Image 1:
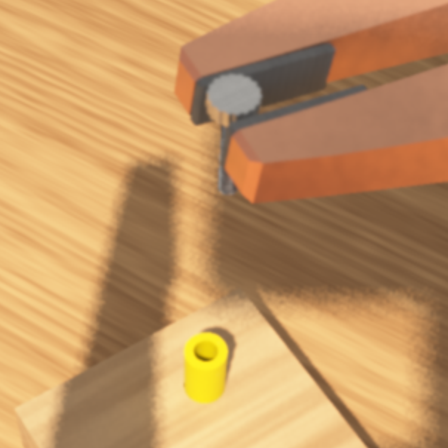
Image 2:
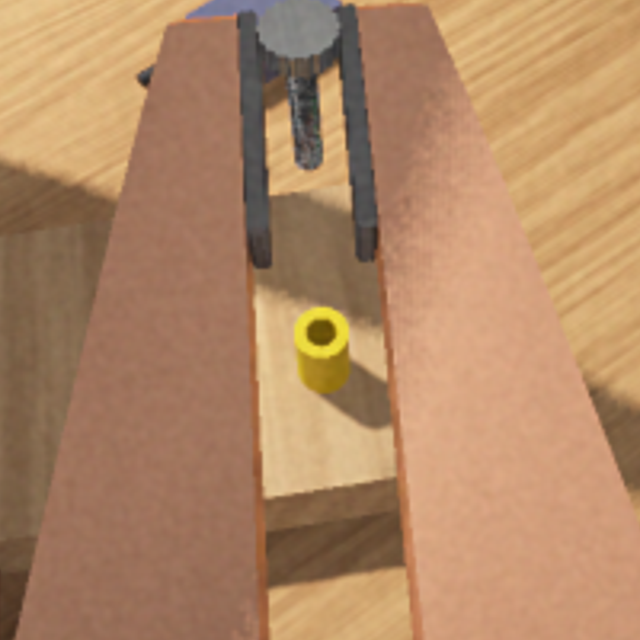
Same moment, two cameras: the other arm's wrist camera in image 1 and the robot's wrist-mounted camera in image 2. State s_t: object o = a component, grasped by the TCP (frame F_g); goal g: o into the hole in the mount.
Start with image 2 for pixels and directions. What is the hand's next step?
Move the component 2.7 mm away from the camera. Then slide it straight in.

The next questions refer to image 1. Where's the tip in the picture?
[228, 187]

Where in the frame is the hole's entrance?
[205, 351]

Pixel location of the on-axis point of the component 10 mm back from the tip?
[231, 142]

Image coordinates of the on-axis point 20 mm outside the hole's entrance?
[208, 285]

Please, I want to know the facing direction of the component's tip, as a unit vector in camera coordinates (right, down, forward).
[-0.02, 0.57, 0.82]

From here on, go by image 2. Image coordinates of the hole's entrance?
[321, 331]

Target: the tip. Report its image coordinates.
[309, 160]

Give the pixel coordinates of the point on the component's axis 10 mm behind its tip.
[303, 98]

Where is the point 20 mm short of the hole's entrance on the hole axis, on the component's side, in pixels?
[316, 256]

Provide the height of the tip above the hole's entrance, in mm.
43.5

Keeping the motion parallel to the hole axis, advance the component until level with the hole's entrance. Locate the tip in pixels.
[322, 350]

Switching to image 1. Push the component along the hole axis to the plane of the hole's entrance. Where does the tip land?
[219, 345]

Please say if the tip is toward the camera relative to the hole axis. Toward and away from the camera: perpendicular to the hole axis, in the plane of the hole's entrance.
no
